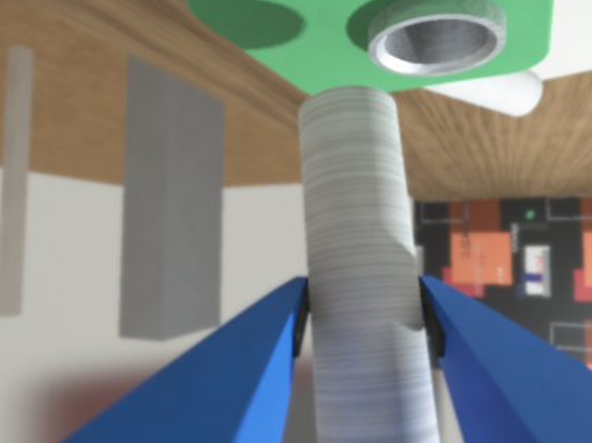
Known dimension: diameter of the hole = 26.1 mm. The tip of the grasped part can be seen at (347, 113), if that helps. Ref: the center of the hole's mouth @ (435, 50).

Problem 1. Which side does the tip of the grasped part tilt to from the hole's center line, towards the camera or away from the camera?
Away
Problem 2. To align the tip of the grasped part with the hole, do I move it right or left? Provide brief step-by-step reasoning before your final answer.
Tip at (347, 113), hole at (435, 50)
Gap along the axis ≈ 16.0 mm
Pushed straight in, it lands at (347, 52)
Its miss has a component of 88.0 px left
Scale that way ≈ 3.95 px/mm
Offset = 88.0 / 3.95 = 22.3 mm
Answer: Right
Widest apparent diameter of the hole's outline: 105 px
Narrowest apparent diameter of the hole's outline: 46 px
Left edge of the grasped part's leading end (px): (299, 119)
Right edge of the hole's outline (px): (487, 47)
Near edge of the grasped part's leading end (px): (340, 86)
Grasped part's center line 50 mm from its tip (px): (366, 313)
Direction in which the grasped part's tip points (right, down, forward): [-0.09, -0.96, 0.28]
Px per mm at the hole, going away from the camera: 1.8
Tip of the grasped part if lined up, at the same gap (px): (435, 112)
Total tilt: 13°
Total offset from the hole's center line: 22.3 mm
